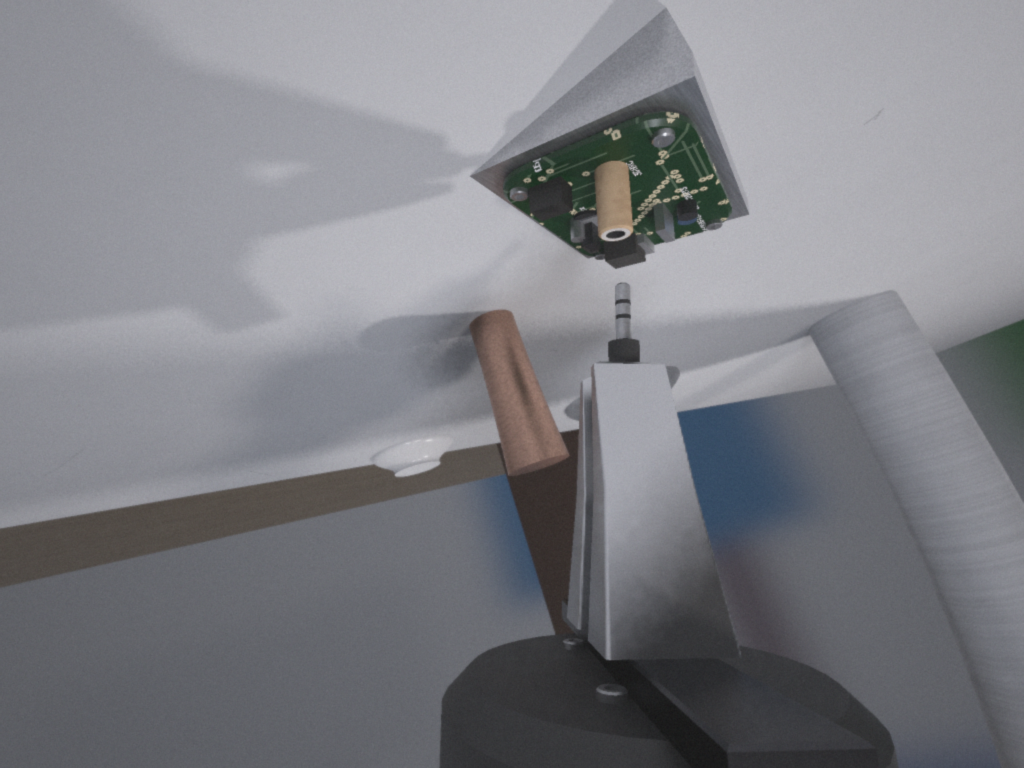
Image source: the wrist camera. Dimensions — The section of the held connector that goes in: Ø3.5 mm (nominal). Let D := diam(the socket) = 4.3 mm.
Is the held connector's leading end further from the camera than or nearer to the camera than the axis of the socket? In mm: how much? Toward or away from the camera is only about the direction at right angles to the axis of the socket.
8.8 mm further
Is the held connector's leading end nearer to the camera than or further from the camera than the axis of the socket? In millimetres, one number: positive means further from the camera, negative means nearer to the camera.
8.8
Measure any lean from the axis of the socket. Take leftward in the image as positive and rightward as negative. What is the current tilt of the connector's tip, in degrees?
-2.8°
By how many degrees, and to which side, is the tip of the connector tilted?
2.8° to the right
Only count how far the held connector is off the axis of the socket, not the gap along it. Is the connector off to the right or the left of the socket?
It's off to the right.
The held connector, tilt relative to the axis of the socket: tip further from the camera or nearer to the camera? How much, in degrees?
2.4° further
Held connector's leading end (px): [622, 284]
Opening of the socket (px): [615, 234]
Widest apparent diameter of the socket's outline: 20 px
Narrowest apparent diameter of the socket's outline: 8 px
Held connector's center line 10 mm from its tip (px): [623, 325]
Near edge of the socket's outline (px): [615, 230]
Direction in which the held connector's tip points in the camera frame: [0.02, -0.99, 0.15]
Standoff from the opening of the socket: 8.5 mm
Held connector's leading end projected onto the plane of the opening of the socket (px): [620, 249]
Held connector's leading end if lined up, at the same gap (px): [618, 271]
